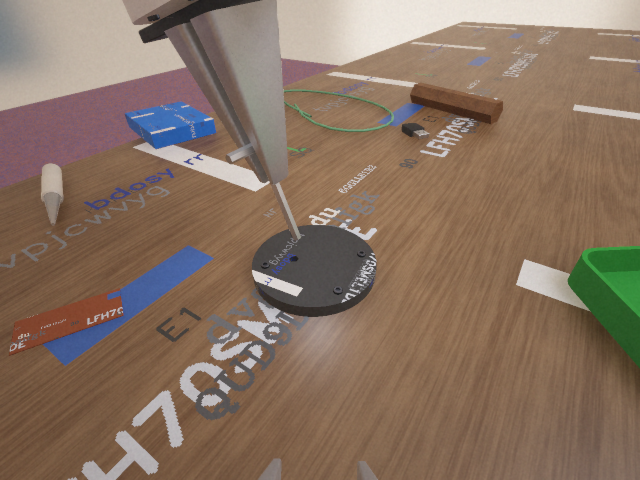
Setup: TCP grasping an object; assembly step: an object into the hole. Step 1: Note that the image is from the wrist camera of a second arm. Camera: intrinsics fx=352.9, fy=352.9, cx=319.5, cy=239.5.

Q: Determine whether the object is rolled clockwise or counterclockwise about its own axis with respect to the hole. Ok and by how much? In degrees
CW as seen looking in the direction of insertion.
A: Hard to tell from this view: somewhere between 38° clockwise and 2° counterclockwise. A closer look or another angle would help.
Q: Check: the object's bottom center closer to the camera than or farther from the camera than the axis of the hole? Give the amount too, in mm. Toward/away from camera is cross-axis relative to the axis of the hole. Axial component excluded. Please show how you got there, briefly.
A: Bottom at (297, 238), hole at (293, 258)
Gap along the axis ≈ 10.9 mm
Pushed straight in, it lands at (298, 253)
Its miss has a component of 5.1 px farther from the camera
Scale that way ≈ 1.1 px/mm
Offset = 5.1 / 1.1 = 4.6 mm
Final answer: Farther, 4.6 mm
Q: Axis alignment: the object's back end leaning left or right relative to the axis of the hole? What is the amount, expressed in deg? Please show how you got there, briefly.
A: Bottom at (297, 238)
30 mm back along its center line: (277, 191)
If it were straight, that would be at (294, 193)
The difference has a component of 16.5 px left
At about 1.9 px/mm, that's 16.5 / 1.9 = 8.7 mm
Its back end leans asin(8.7 / 30) = 17° that way, so its bottom points right
Final answer: Left, 17°
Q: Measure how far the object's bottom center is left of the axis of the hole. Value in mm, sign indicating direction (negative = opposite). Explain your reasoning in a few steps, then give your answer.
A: Bottom at (297, 238), hole at (293, 258)
Gap along the axis ≈ 10.9 mm
Pushed straight in, it lands at (298, 253)
Its miss has a component of 4.8 px right
Scale that way ≈ 1.71 px/mm
Offset = 4.8 / 1.71 = 2.8 mm
Final answer: -2.8
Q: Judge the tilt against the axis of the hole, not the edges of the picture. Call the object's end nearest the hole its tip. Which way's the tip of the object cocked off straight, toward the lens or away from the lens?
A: Toward
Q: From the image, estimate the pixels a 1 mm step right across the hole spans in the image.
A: 1.7
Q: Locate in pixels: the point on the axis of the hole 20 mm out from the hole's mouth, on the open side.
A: (291, 231)
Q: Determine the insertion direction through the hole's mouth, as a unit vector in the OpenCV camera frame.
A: [0.01, 0.79, 0.61]
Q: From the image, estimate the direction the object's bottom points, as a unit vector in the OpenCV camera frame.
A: [0.32, 0.85, 0.41]
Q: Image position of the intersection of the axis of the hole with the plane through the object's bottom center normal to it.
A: (292, 244)
